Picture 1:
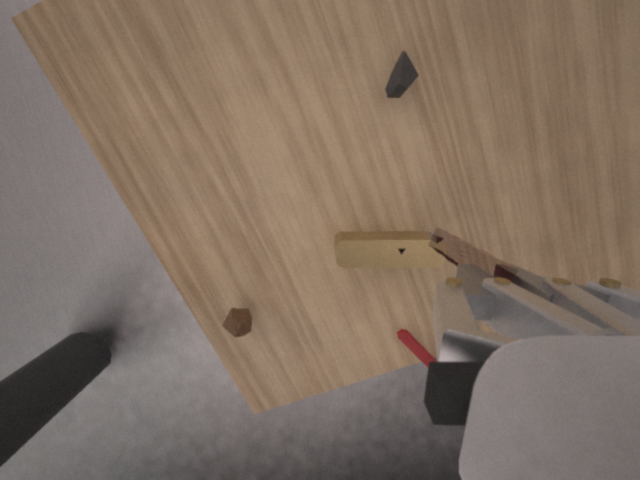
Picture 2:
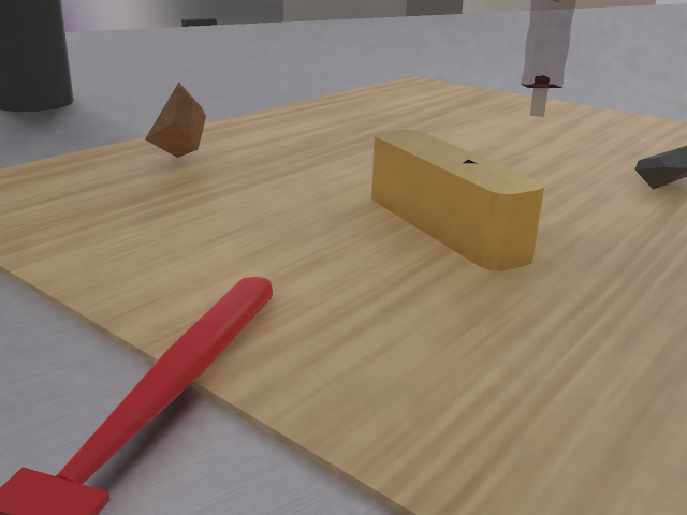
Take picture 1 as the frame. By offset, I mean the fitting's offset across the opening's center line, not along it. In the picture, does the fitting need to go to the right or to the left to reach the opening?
It needs to go to the left.
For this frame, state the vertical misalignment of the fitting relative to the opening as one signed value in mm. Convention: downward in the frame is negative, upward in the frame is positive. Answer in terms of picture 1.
+16.5 mm
